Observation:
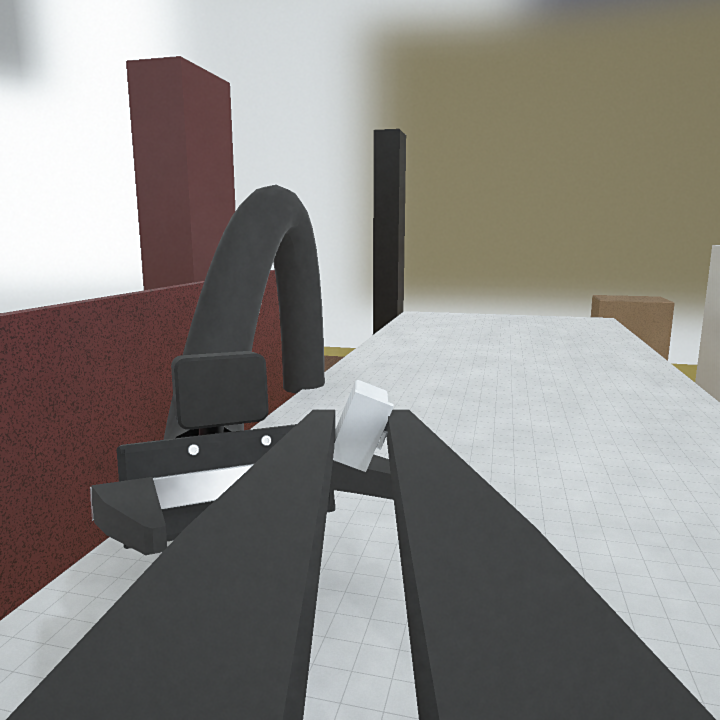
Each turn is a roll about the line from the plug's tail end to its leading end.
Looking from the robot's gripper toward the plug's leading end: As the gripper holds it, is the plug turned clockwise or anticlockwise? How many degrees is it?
21.7 deg clockwise
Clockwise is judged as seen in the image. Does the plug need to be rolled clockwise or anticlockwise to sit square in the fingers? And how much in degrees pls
21.7 deg anticlockwise
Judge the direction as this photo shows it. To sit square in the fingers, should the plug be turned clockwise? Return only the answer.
no
